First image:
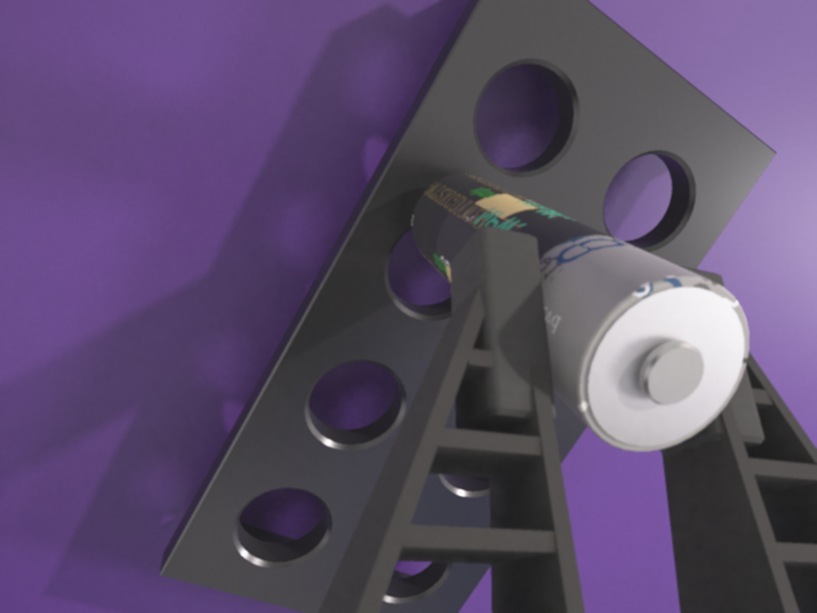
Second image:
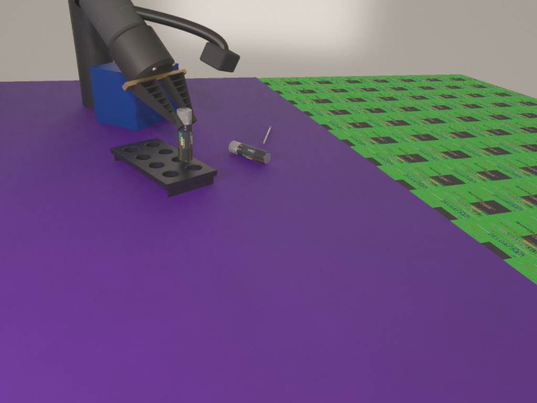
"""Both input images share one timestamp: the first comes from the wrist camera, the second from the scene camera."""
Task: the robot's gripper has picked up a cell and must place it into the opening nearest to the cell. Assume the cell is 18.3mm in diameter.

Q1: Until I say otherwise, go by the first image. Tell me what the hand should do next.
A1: Move the cell 2.9 mm left and 10.4 mm down in the image. Then guide it straight in.
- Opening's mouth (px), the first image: (437, 270)
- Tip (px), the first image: (458, 222)
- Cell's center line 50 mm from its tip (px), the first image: (589, 314)
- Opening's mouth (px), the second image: (179, 159)
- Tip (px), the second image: (185, 158)
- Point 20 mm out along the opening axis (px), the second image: (178, 144)
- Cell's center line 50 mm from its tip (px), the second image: (184, 121)
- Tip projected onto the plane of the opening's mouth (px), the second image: (185, 161)
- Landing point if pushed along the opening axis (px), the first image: (452, 218)
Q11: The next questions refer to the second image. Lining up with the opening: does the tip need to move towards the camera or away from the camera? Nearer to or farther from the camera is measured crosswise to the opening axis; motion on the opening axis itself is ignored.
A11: Away
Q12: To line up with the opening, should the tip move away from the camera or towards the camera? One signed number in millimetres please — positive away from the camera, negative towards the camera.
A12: 7.3
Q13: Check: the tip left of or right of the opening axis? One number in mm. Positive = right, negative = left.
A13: 8.0
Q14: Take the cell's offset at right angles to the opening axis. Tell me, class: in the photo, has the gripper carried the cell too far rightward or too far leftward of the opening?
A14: It has carried it too far rightward.
